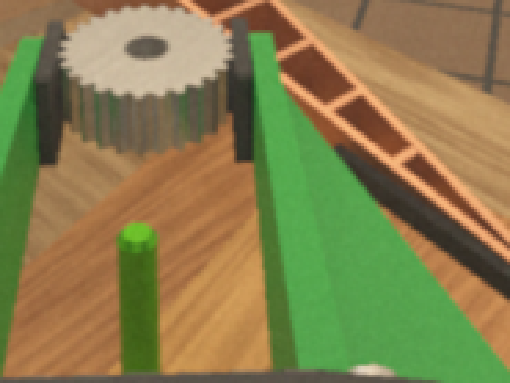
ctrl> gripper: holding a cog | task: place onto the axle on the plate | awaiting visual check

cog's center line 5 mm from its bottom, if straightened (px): x=147, y=68
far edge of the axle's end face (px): x=136, y=222
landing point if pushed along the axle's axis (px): x=151, y=223
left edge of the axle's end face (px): x=122, y=233
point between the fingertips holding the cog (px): x=148, y=60
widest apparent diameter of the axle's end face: 28 px
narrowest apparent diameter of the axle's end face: 19 px
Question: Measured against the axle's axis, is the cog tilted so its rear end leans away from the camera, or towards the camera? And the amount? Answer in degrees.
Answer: 0°
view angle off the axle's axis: 51°
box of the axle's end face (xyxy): [122, 222, 151, 242]
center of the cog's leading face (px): x=148, y=102
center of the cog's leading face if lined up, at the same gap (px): x=133, y=109
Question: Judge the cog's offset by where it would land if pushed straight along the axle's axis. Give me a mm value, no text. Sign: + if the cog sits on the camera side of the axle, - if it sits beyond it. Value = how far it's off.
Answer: -1.5
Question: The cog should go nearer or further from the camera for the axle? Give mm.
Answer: Nearer, 1.5 mm.
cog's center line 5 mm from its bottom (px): x=147, y=68
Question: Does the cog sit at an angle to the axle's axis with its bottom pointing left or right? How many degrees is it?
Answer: 0°
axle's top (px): x=137, y=232
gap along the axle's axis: 18.9 mm
